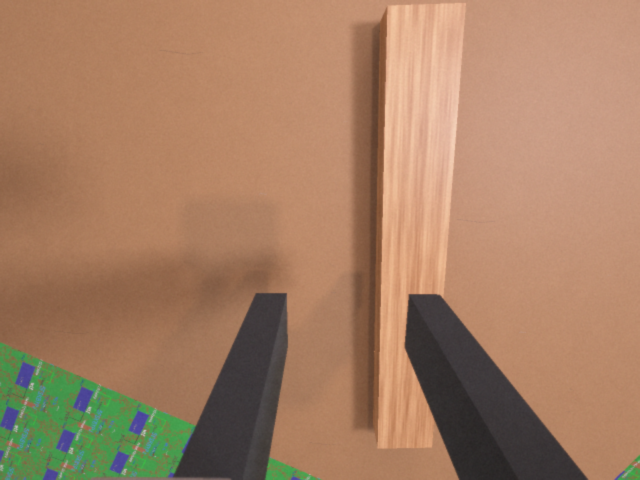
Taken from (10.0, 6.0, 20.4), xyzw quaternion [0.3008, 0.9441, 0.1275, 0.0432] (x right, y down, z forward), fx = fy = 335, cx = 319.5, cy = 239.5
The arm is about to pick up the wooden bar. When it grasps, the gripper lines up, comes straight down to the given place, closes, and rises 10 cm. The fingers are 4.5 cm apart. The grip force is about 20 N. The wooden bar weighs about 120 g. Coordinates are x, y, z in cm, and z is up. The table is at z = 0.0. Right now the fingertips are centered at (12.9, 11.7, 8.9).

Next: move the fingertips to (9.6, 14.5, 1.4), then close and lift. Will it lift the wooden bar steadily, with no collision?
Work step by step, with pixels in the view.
Open fingertips: (372, 261) and (447, 262)
Their height above the table: 1.4 cm
Way in: clear.
The fingers overlap it by 0.7 cm from their tips.
Width at the pads: 3.7 cm
Once gripped, the pads press on it head-on.
Weight: about 120 g
Center of mass: (409, 260), 0.0 cm horizontally from the middle of where it's gripped
The pads can hold that.
Answer: Yes
